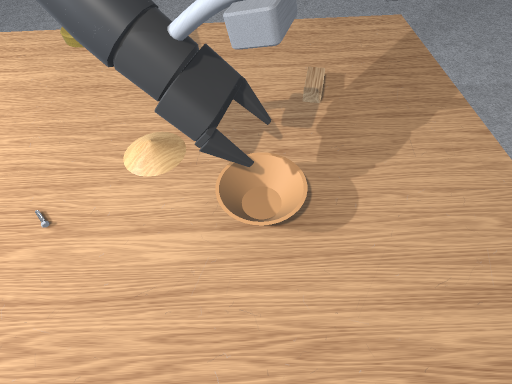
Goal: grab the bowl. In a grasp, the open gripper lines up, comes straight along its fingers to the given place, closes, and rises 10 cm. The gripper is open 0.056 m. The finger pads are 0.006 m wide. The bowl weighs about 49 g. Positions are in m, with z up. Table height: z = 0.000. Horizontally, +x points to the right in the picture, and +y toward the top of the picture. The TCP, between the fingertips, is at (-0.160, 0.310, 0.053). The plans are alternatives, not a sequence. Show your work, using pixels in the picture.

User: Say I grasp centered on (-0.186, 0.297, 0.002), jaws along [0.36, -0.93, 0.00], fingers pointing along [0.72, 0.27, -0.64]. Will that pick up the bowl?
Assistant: Open fingertips: (230, 166) and (247, 202)
Their height above the table: 0.002 m
Way in: a finger hits the bowl at (219, 199).
Answer: No.

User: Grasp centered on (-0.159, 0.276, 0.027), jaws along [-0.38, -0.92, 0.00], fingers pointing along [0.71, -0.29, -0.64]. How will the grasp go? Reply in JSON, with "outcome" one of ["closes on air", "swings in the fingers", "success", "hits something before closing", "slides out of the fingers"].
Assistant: Open fingertips: (252, 206) and (273, 164)
Their height above the table: 0.027 m
Way in: a finger hits the bowl at (265, 155).
Answer: {"outcome": "hits something before closing"}
